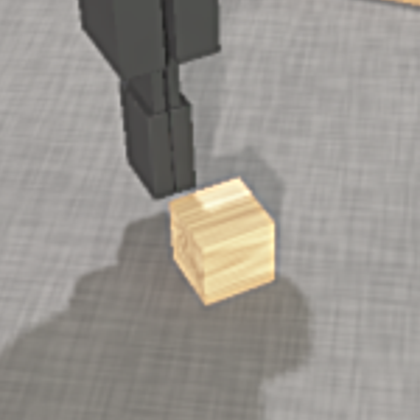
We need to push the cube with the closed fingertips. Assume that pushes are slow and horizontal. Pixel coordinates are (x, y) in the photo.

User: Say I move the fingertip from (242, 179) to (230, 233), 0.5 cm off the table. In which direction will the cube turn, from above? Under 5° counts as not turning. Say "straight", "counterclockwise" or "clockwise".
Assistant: clockwise
